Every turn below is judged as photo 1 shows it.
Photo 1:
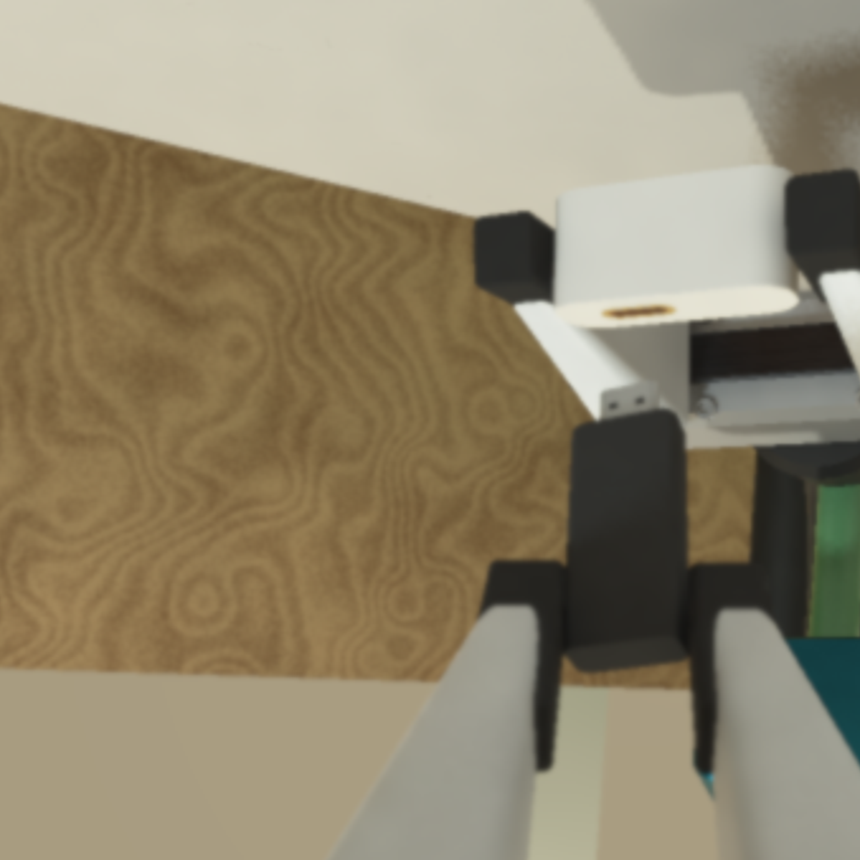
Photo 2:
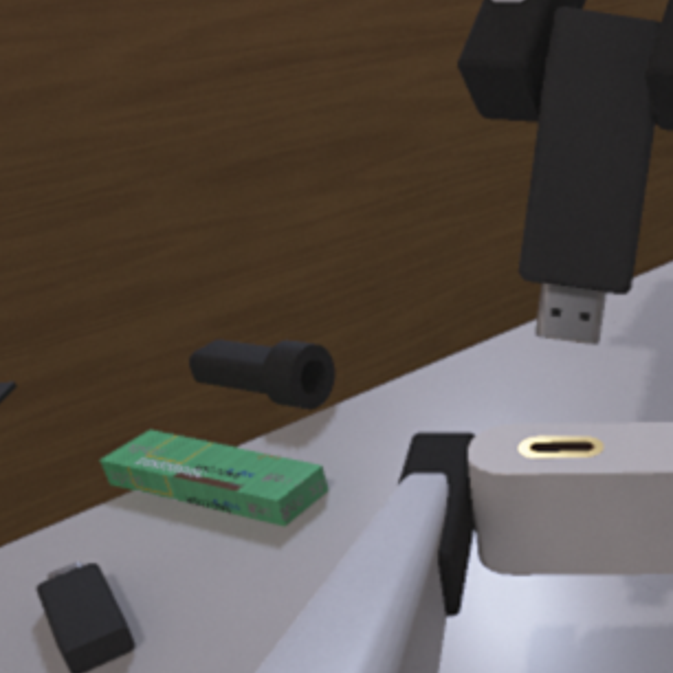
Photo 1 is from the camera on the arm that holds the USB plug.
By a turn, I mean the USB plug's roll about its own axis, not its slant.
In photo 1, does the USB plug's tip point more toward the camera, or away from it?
Away

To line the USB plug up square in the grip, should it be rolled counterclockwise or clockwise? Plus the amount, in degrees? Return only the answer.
Clockwise, 18°
